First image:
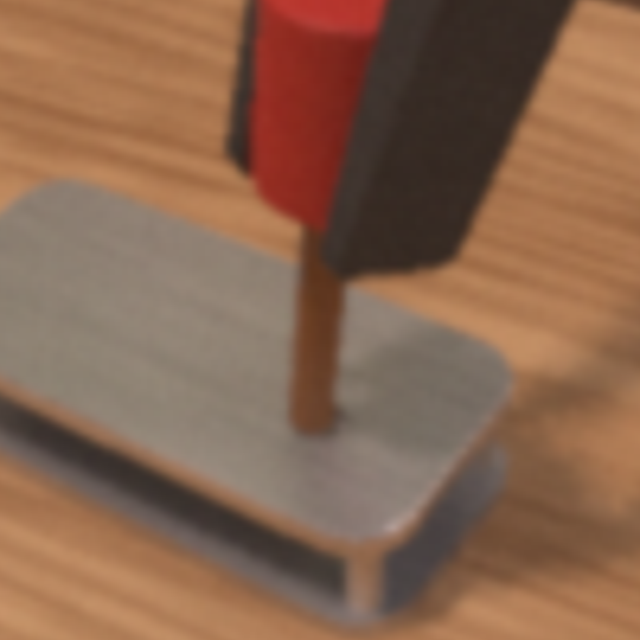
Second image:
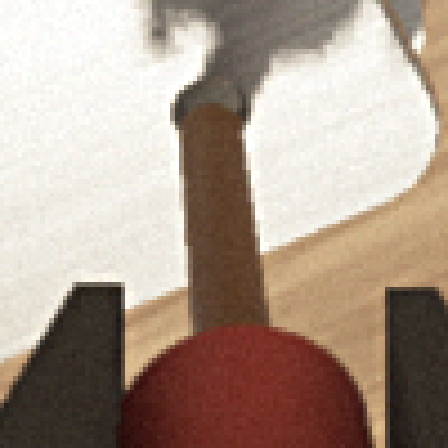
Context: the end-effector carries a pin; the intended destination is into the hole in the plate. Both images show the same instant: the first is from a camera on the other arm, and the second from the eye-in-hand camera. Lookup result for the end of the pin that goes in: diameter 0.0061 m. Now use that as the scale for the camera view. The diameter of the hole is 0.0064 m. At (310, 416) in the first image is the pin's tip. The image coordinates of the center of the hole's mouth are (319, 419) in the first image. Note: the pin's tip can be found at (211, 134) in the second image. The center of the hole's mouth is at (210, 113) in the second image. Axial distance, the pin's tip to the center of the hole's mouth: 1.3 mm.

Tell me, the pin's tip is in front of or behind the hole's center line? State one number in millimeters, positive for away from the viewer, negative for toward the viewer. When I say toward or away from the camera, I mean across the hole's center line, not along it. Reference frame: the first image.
-0.7
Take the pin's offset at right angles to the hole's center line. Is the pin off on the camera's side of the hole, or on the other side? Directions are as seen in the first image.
the camera's side
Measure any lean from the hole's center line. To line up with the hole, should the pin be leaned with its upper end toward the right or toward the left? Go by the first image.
Its upper end should be leaned toward the left.
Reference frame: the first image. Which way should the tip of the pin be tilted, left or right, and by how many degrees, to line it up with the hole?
Right, 6 degrees
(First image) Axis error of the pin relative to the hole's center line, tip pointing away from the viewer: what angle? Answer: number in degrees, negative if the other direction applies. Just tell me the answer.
2
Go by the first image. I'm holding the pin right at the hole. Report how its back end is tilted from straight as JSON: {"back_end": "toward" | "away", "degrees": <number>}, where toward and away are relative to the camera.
{"back_end": "toward", "degrees": 2}
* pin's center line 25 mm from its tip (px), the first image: (322, 274)
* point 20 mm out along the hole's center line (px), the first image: (313, 304)
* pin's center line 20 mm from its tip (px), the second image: (224, 266)
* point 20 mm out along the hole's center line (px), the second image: (203, 256)
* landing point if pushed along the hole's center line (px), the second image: (211, 125)
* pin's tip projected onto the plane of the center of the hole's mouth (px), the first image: (310, 423)
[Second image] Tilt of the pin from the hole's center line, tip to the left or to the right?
left
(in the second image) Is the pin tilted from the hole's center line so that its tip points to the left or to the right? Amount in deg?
4 deg left
